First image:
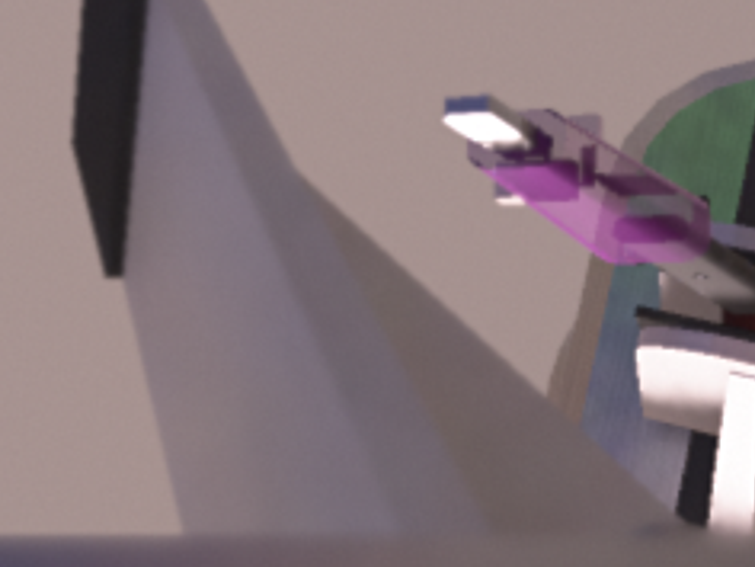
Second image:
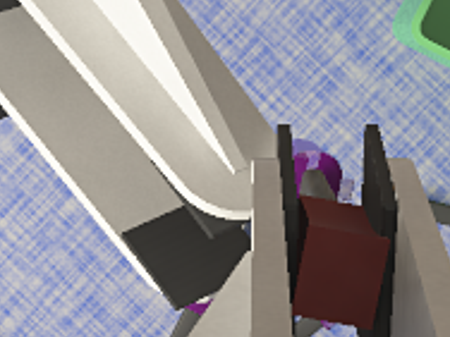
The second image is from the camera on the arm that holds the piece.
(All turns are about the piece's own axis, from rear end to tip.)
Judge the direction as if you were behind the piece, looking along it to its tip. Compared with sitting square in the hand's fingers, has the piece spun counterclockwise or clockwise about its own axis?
clockwise
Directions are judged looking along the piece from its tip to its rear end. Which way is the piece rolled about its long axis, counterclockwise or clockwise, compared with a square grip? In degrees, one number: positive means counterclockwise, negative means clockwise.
+11
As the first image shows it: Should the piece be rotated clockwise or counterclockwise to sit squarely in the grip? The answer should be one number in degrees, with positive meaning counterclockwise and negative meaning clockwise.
-11
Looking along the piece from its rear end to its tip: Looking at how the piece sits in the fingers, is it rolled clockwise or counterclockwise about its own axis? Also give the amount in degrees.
clockwise, 11°
